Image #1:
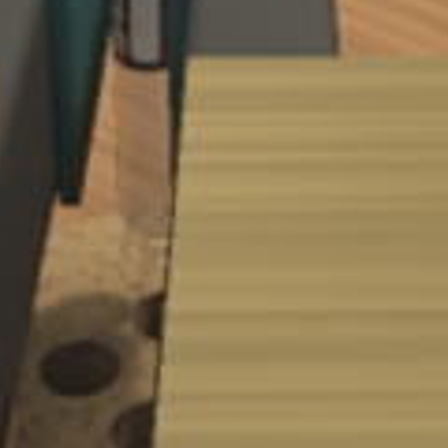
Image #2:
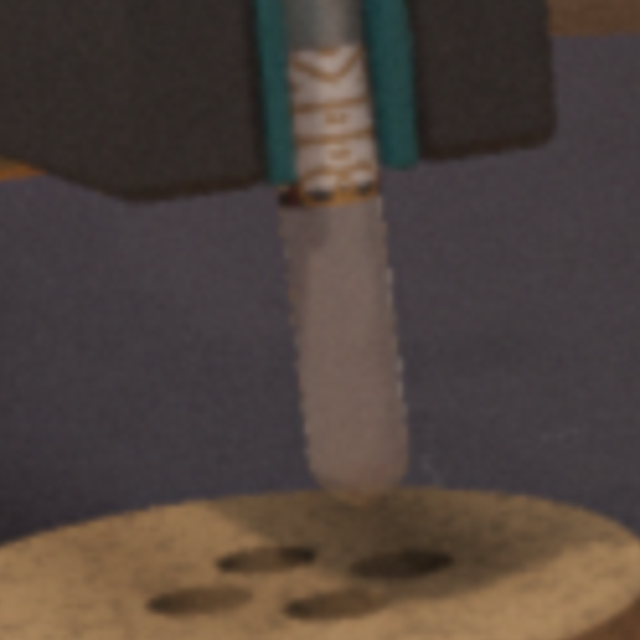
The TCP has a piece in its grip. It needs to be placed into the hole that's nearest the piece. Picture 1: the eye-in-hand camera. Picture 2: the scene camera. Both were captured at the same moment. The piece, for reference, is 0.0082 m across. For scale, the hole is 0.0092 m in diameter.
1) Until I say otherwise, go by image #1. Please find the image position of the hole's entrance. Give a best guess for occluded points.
[170, 315]
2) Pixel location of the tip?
[154, 229]
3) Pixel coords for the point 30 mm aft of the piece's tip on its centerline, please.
[148, 9]
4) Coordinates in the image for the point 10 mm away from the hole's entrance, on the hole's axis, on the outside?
[169, 243]
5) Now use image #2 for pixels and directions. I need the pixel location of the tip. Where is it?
[364, 501]
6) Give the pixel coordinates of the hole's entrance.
[336, 606]
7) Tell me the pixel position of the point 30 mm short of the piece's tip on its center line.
[321, 134]
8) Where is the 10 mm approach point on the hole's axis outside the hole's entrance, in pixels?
[324, 488]
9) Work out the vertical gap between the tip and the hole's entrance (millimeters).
9 mm
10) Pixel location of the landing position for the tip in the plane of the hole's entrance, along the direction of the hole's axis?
[374, 611]
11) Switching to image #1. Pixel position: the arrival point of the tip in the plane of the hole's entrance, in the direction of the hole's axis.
[155, 295]
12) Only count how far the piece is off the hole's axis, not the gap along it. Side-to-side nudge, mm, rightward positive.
2 mm
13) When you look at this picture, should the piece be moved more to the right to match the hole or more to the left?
right
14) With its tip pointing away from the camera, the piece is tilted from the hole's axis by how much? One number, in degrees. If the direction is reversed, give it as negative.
4
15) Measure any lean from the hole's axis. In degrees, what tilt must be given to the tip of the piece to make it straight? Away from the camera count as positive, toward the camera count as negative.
-4°
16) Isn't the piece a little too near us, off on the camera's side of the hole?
No
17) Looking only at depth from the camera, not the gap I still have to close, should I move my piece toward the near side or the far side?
Toward the near side.
